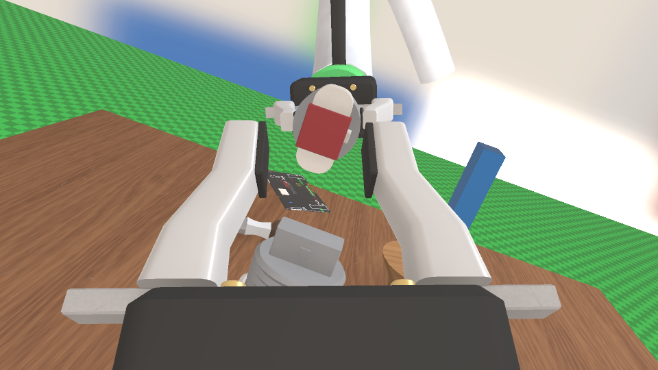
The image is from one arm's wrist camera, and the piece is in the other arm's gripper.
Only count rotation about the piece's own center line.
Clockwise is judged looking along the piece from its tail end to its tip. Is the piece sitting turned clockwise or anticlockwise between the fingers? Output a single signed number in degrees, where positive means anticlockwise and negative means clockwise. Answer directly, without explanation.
21
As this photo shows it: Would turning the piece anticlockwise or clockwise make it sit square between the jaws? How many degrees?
21 degrees anticlockwise
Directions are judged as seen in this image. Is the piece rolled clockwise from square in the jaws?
Yes
